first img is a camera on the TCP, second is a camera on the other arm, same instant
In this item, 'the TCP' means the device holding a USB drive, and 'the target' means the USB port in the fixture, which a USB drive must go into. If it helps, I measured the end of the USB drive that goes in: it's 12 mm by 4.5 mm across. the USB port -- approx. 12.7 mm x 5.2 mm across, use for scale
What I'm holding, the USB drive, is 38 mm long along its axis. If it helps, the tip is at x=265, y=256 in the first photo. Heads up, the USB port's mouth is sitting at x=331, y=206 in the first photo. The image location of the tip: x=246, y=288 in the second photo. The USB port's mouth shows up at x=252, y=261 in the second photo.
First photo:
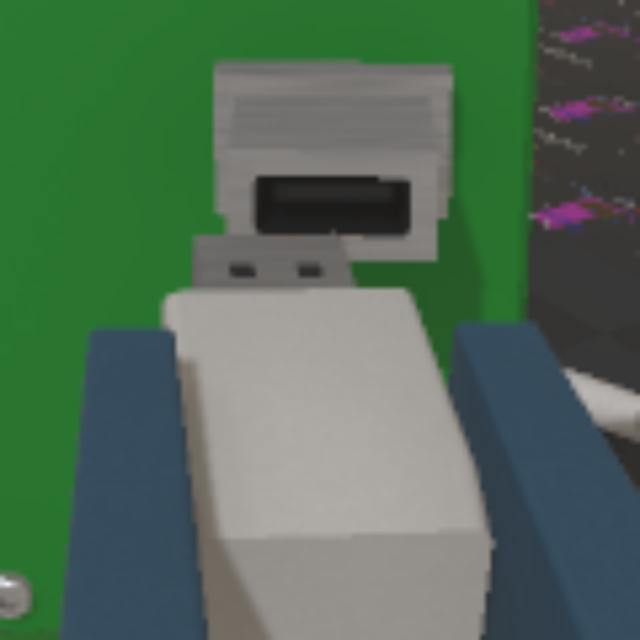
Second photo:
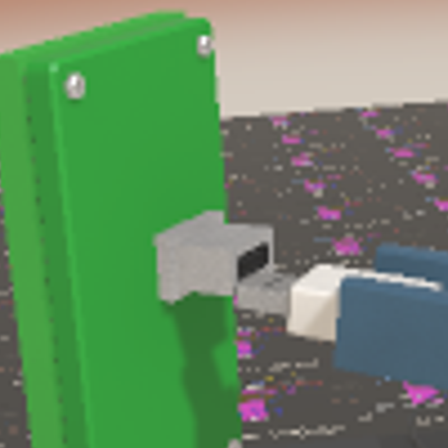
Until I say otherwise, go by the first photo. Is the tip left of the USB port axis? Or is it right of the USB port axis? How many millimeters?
left, 5.2 mm

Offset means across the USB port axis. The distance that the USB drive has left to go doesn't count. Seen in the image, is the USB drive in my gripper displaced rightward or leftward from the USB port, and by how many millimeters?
Leftward, 5.2 mm

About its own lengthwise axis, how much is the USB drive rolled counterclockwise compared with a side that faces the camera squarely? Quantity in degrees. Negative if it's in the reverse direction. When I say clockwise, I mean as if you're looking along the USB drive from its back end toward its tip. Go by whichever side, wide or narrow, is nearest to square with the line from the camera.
-13.9

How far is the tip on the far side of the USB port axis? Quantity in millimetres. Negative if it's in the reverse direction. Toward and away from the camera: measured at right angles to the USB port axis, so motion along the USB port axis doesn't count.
4.2

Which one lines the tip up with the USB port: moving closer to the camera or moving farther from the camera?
closer

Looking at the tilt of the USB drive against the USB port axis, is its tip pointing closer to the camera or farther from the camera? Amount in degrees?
closer, 5.4 degrees

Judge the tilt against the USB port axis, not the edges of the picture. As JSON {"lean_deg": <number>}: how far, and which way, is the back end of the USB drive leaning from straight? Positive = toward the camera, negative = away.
{"lean_deg": -5.4}

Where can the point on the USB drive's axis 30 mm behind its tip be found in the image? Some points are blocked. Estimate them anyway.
x=322, y=507

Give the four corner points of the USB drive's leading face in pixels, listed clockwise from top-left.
x=193, y=233, x=340, y=231, x=336, y=279, x=191, y=281

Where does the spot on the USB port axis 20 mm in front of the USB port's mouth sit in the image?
x=332, y=325

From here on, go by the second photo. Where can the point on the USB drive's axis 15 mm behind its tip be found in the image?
x=317, y=300

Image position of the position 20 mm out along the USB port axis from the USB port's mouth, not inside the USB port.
x=340, y=271

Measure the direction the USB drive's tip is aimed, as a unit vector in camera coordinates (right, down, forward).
[-0.88, -0.16, 0.44]

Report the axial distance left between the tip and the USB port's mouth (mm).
1.3 mm

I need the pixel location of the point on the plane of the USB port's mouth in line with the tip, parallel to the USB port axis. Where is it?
x=240, y=287

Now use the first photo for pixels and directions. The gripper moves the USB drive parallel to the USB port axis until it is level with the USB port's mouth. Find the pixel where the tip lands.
x=266, y=249

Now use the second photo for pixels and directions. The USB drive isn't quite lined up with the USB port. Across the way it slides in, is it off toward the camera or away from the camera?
toward

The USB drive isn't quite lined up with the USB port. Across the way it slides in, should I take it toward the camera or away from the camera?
away

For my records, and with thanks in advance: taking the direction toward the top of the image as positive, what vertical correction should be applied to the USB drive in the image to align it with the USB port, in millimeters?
+5.6 mm

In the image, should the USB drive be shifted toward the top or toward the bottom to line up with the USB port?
Toward the top
